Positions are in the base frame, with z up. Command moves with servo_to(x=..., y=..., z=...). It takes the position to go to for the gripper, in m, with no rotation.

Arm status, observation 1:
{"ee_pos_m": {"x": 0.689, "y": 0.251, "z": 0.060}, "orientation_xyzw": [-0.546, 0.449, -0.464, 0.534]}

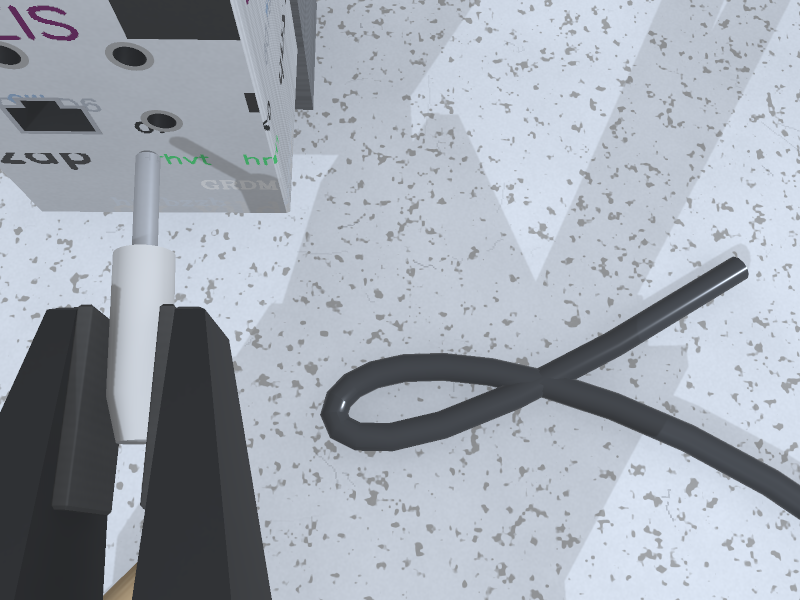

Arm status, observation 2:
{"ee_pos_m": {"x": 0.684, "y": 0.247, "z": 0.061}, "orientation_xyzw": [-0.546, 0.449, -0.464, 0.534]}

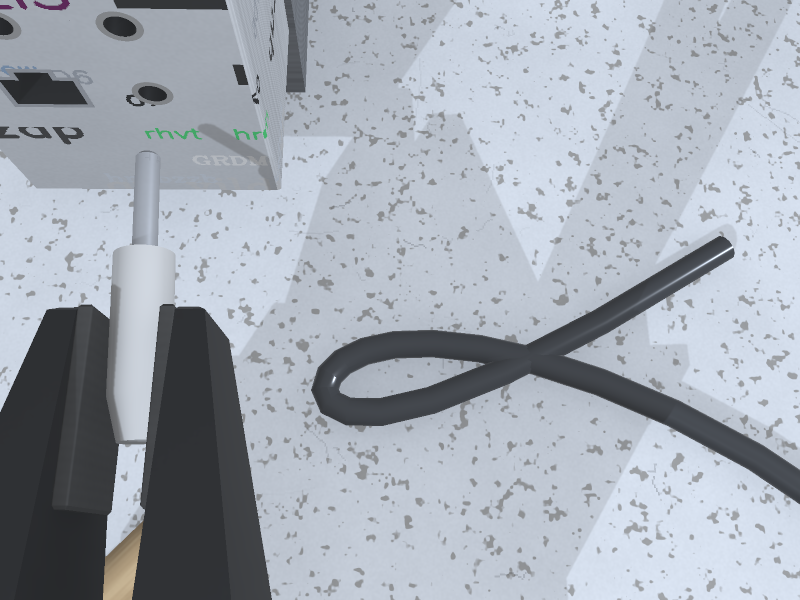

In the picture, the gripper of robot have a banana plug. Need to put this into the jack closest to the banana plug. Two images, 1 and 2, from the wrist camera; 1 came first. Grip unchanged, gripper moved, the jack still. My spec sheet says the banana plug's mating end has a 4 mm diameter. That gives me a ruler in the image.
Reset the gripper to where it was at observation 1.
servo_to(x=0.689, y=0.251, z=0.060)
